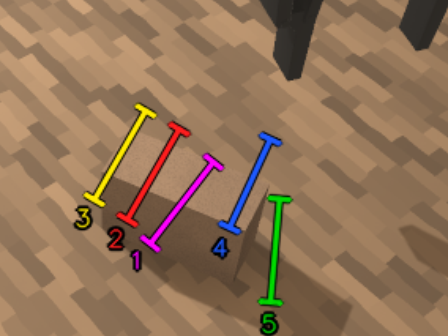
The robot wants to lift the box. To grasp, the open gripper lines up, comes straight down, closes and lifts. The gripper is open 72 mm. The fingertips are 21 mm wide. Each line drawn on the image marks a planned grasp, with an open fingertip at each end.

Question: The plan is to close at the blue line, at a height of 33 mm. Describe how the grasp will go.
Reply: A finger hits the box on the way in.
